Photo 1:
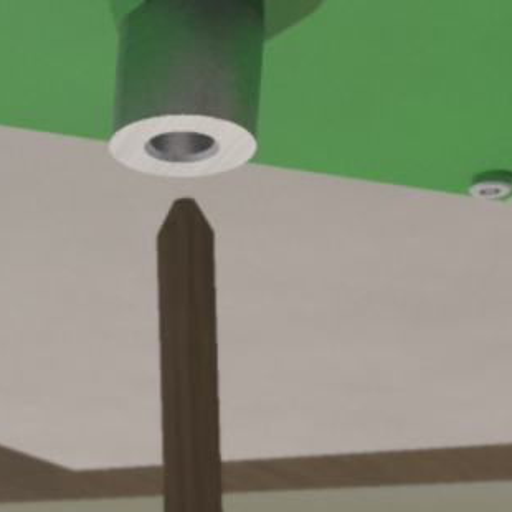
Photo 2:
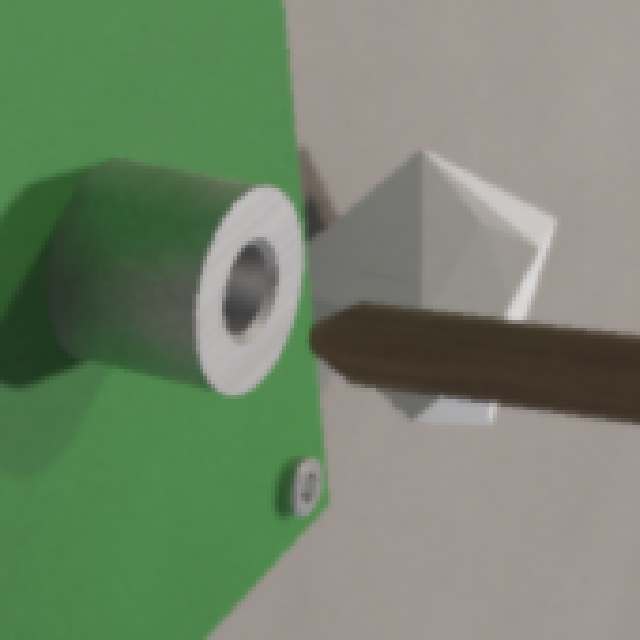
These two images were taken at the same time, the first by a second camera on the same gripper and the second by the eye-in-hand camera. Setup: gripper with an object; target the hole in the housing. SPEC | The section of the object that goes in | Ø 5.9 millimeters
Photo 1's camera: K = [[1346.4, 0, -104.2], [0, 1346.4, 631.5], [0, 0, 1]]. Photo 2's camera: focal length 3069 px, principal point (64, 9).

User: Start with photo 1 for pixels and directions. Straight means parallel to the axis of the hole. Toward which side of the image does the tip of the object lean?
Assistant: Left
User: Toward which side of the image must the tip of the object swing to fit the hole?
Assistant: Right
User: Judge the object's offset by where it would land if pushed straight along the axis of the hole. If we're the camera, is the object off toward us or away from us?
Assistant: toward us
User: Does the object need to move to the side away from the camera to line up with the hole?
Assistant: Yes
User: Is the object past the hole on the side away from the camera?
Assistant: No
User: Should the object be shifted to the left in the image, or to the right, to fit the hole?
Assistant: It should be shifted to the left.
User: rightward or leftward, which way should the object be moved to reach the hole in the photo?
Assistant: leftward
